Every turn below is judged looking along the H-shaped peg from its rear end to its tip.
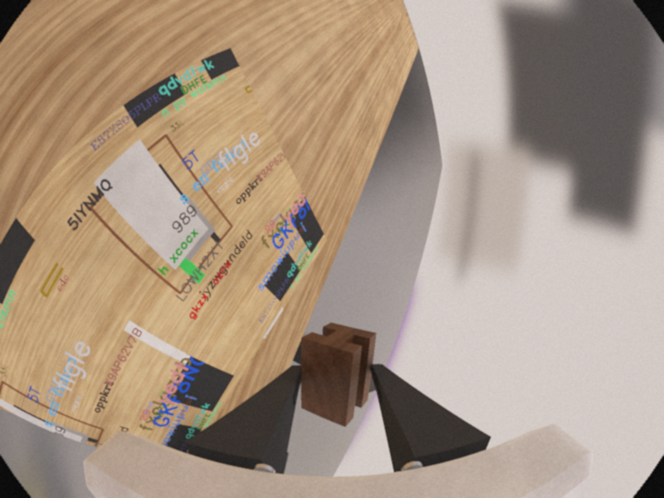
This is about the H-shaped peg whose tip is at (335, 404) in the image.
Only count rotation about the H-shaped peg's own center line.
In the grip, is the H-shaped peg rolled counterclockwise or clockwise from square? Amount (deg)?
30 degrees clockwise
